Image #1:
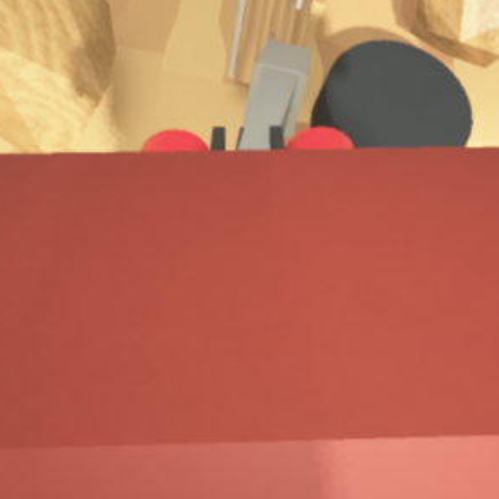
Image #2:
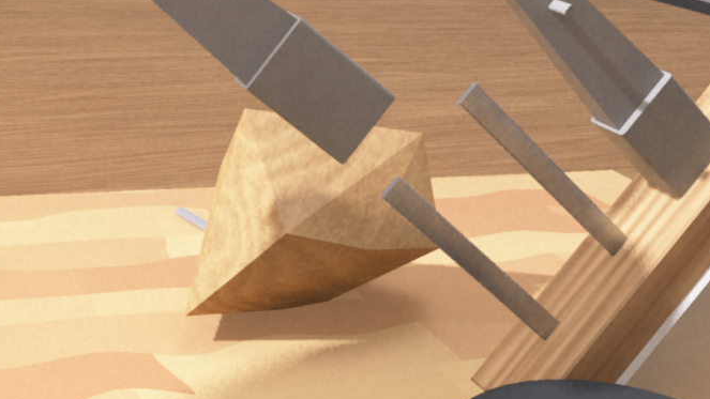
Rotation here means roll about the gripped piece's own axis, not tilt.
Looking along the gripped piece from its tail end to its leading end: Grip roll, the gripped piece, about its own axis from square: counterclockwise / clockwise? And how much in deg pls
12° clockwise

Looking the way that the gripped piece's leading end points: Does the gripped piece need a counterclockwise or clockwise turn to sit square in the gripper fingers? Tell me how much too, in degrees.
12° counterclockwise

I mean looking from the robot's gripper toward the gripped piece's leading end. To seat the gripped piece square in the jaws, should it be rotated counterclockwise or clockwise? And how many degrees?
12° counterclockwise

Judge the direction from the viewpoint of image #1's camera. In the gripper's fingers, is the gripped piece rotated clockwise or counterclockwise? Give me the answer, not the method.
Clockwise
